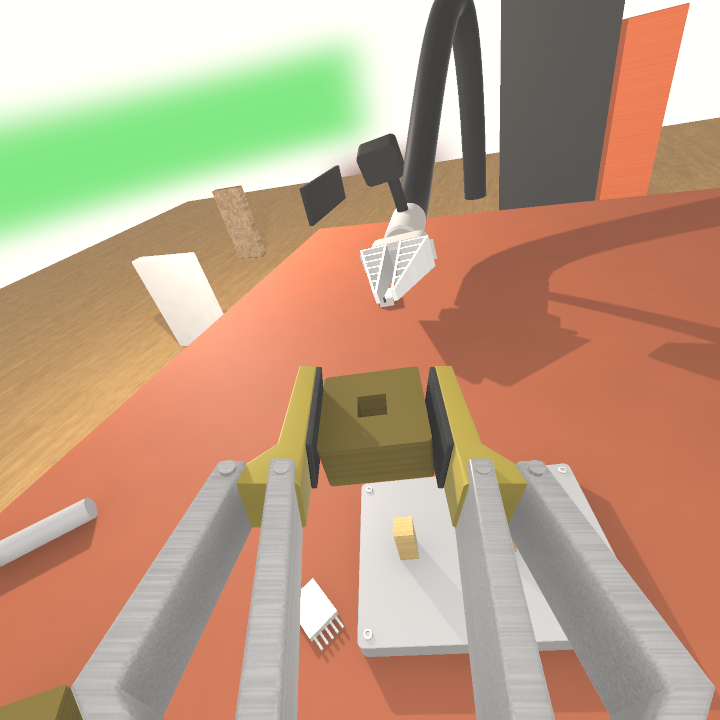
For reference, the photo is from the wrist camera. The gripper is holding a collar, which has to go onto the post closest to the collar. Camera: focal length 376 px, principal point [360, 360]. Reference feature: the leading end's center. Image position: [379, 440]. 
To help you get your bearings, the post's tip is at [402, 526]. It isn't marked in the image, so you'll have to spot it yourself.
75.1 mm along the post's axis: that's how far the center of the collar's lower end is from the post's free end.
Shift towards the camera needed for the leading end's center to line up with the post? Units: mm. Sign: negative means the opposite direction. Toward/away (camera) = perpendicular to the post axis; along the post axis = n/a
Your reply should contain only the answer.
-6.0
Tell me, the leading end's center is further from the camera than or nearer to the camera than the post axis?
Nearer
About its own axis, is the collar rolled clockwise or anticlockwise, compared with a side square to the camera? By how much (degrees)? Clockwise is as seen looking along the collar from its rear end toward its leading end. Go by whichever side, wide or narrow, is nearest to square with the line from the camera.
7 deg clockwise
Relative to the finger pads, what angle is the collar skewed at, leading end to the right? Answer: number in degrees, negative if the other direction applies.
10
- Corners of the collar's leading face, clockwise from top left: [334, 411], [421, 400], [435, 476], [329, 487]
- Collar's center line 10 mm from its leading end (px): [375, 423]
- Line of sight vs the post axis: 30 deg
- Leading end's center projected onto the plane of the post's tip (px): [404, 537]
